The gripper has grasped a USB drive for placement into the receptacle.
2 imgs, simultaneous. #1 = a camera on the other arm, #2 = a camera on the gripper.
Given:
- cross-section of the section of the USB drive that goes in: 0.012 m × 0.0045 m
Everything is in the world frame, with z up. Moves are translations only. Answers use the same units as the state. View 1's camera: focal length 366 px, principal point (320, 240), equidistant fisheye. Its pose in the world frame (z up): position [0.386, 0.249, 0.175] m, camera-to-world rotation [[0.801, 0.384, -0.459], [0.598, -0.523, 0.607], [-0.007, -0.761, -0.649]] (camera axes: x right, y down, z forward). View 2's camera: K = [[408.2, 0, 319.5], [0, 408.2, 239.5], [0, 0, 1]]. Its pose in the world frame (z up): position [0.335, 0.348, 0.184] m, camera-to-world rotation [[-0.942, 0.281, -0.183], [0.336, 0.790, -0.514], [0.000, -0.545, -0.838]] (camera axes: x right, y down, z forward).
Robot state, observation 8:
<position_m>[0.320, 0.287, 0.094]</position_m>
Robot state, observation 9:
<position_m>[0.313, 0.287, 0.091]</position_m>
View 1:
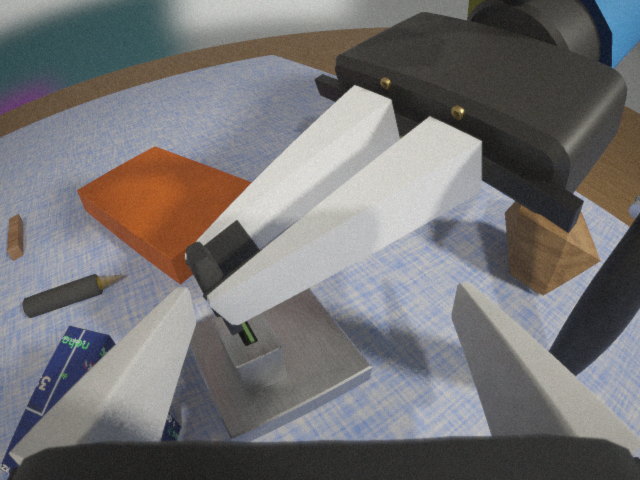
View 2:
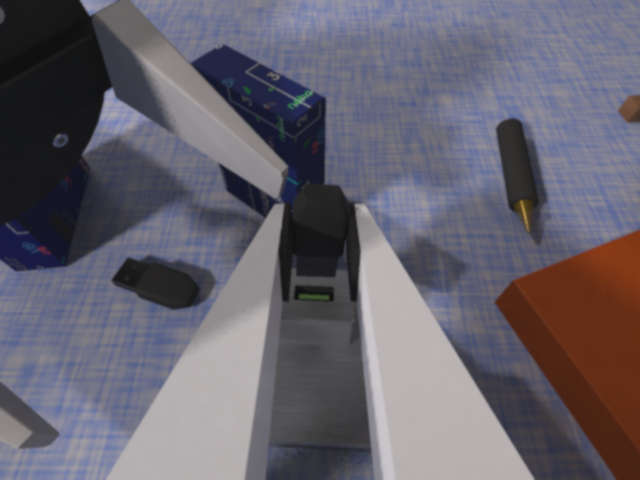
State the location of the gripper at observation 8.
[0.320, 0.287, 0.094]
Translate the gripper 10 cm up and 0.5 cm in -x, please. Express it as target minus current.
[-0.005, 0.000, 0.100]
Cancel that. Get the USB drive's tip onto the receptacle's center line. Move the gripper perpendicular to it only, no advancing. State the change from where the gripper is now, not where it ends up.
[0.002, 0.003, 0.000]
